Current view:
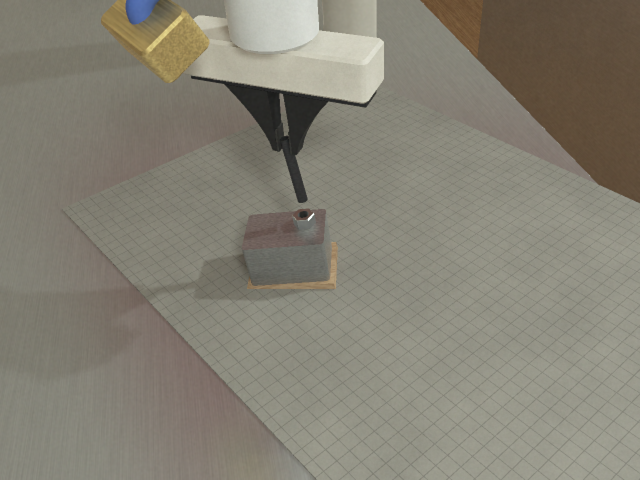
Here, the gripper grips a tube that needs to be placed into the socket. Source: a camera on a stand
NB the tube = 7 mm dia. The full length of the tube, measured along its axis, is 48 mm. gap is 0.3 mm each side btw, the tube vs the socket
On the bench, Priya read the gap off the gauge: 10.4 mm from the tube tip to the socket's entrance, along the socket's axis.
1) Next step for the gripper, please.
Swing the tube's rear end 5 degrees right and 4 degrees to the near side, pivoting on its tip. Move the tube 1.6 mm left and 1.9 mm to the near side. Then push it straight in.

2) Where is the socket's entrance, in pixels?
(303, 214)

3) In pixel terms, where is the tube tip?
(302, 200)

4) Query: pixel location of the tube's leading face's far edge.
(302, 197)

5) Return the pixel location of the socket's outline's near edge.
(303, 217)

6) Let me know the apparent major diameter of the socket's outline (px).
11

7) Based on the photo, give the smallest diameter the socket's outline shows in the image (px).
7

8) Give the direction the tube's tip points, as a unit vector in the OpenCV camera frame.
[0.23, 0.79, 0.57]

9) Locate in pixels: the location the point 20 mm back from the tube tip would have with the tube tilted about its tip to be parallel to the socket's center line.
(298, 175)

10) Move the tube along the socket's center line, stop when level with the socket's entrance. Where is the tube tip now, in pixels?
(305, 212)
